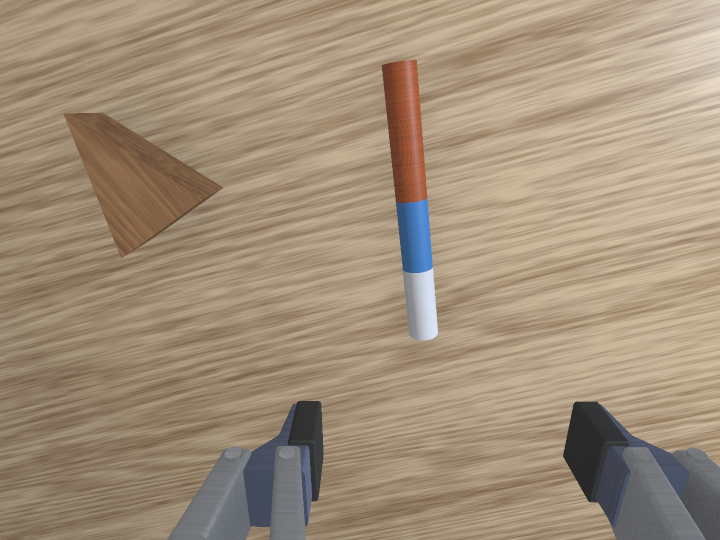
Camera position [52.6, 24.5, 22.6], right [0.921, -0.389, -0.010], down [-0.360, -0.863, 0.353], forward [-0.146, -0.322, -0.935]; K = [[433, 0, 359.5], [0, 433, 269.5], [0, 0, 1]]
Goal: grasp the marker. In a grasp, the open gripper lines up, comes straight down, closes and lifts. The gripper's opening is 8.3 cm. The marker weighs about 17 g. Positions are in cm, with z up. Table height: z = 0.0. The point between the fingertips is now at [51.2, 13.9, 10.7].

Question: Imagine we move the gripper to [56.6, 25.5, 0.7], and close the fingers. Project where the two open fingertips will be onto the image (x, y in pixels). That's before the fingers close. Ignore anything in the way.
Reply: [345, 47] and [529, 45]

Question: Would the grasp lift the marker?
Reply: Yes

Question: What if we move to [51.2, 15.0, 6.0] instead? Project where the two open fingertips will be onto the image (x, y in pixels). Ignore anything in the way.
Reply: [322, 336] and [514, 336]

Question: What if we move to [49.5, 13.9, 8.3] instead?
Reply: [289, 401] and [499, 401]

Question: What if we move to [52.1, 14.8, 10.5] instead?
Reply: [337, 399] and [586, 399]

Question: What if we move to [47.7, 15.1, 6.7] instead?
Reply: [248, 369] and [441, 369]
